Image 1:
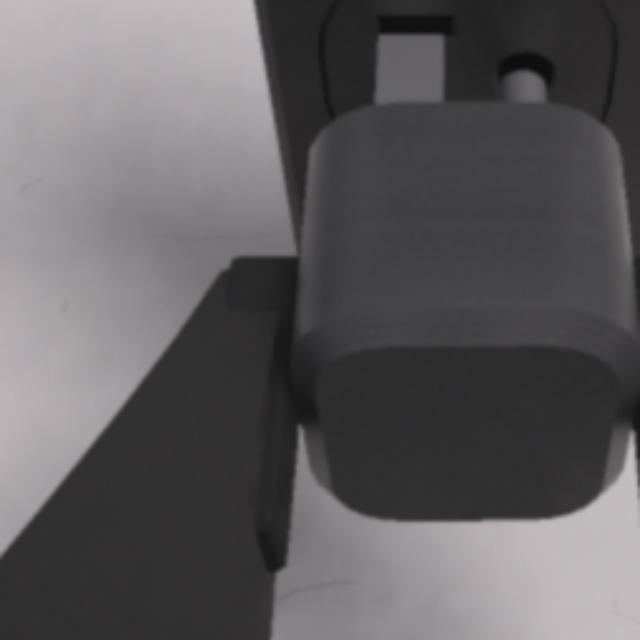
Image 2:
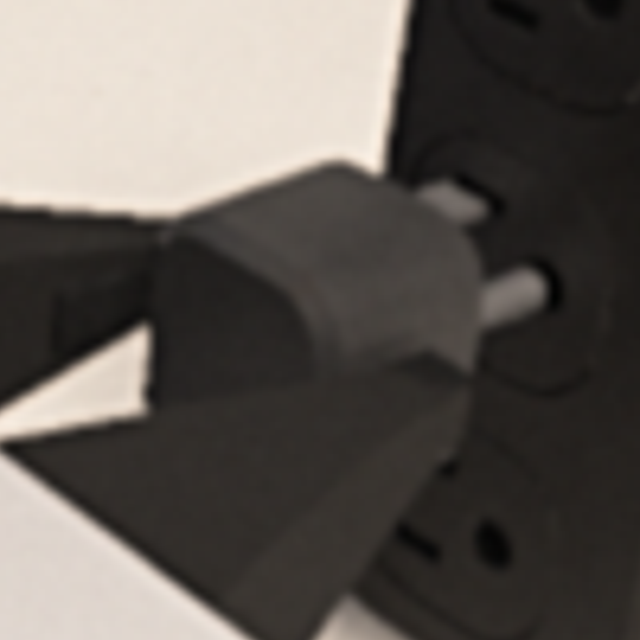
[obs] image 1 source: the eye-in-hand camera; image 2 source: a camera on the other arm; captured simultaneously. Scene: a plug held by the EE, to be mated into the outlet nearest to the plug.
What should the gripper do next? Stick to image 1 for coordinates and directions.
It's lined up and straight, so slide it straight in.

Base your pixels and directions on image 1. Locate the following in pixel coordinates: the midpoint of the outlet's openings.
(468, 76)

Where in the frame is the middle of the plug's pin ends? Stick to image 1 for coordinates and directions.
(464, 85)

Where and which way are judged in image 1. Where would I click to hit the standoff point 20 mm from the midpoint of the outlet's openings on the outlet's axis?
(468, 225)

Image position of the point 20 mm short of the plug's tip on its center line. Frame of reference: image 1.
(465, 236)

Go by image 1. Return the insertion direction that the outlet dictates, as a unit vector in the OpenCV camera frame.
[0.00, -0.79, 0.61]

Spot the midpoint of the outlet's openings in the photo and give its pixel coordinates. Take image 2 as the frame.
(502, 264)

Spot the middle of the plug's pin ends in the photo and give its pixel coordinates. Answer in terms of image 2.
(491, 266)

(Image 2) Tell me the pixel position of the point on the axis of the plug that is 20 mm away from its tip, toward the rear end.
(369, 316)

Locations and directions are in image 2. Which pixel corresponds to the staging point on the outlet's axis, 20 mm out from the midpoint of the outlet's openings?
(379, 313)

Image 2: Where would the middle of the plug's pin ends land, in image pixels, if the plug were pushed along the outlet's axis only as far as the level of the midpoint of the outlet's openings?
(499, 263)

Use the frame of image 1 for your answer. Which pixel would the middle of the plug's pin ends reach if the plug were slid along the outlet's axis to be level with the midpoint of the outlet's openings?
(464, 77)
